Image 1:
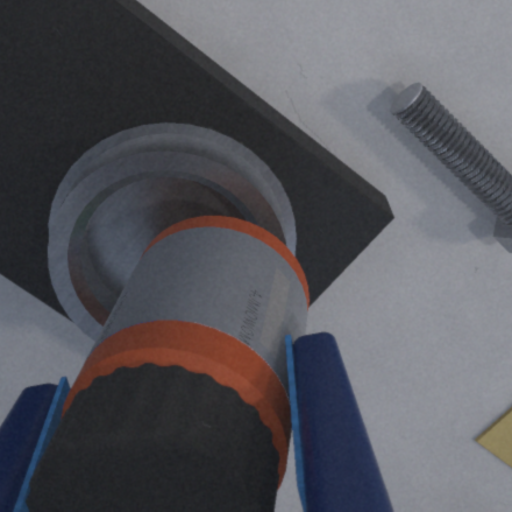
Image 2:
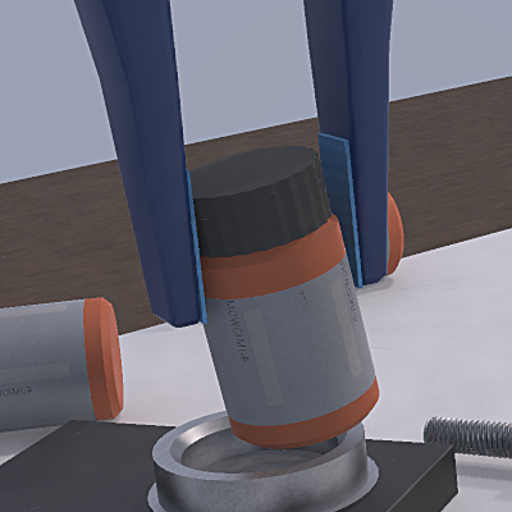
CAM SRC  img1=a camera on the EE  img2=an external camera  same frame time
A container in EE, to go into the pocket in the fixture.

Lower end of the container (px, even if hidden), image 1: (223, 288)
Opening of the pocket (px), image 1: (168, 264)
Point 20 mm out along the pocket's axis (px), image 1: (156, 324)
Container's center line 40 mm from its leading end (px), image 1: (170, 449)
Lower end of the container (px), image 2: (307, 417)
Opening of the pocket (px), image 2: (258, 439)
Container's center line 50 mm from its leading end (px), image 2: (248, 186)
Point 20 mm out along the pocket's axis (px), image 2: (248, 345)
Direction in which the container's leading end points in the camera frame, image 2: [0.22, 0.93, 0.30]
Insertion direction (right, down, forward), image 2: [0.09, 0.97, 0.23]
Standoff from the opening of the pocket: 0.0038 m
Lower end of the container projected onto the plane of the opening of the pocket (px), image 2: (309, 435)
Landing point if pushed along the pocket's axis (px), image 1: (223, 278)
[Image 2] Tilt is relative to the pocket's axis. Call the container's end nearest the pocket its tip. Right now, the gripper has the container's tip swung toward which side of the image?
Right
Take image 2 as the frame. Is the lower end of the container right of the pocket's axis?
Yes
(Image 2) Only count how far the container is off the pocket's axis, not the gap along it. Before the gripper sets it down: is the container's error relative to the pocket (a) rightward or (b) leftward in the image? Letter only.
a
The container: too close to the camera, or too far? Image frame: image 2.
Too close
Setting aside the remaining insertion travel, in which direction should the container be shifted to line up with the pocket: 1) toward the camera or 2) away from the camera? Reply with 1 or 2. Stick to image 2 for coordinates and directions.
2
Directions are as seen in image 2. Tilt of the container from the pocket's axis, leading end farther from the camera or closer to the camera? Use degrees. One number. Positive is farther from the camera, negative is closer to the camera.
+4
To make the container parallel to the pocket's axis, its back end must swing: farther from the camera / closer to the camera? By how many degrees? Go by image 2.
Farther, 4 degrees
